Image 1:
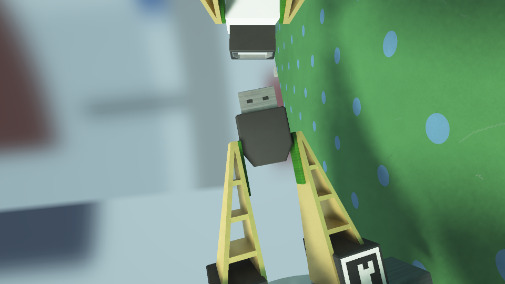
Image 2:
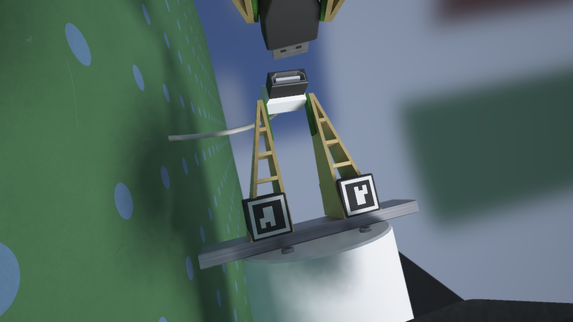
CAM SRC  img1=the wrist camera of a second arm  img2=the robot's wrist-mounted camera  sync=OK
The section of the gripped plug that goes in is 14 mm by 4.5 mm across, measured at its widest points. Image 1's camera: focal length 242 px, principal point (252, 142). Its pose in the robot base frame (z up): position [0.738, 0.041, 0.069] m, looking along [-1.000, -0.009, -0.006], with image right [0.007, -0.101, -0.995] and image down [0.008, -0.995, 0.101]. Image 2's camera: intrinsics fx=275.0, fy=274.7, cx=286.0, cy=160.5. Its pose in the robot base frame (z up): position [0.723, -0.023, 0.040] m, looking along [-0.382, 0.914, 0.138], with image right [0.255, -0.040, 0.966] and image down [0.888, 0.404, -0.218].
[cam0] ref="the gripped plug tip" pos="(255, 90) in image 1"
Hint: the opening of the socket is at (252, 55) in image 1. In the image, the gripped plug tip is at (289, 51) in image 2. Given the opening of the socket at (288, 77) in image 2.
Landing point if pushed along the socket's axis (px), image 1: (255, 58)
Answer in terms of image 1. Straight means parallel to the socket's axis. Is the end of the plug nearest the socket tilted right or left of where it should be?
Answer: left
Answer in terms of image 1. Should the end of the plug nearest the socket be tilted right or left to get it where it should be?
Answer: right
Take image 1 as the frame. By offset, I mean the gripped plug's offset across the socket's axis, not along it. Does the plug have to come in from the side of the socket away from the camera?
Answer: Yes
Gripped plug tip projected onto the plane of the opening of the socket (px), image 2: (284, 72)
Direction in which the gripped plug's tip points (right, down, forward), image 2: [0.02, 0.29, 0.96]
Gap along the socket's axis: 13.1 mm
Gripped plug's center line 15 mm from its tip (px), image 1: (262, 127)
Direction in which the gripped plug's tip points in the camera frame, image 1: [-0.18, -0.98, 0.09]
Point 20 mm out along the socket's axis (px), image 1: (252, 106)
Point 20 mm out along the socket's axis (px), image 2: (297, 44)
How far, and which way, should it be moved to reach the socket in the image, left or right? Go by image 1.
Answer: 1.2 mm left
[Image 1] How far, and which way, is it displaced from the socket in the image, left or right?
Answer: 1.2 mm right
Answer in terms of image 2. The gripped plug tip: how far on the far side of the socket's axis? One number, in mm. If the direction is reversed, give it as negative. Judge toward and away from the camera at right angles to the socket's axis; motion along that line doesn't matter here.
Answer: +1.8
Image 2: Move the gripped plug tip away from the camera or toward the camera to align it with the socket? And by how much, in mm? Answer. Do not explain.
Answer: Toward, 1.8 mm
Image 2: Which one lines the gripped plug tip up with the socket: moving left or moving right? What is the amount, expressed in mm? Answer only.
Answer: Right, 2.3 mm
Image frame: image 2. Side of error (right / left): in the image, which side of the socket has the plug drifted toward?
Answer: Left
